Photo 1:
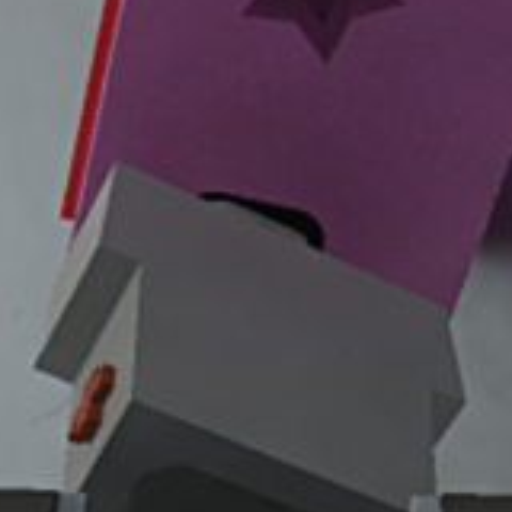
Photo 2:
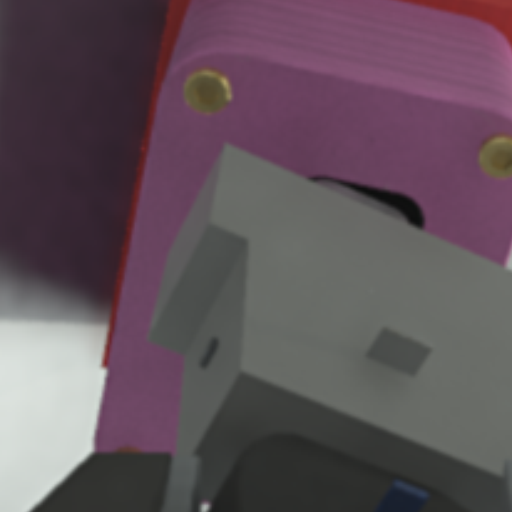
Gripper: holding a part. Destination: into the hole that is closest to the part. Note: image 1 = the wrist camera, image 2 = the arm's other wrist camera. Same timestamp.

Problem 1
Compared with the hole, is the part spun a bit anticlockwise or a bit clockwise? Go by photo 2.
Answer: clockwise
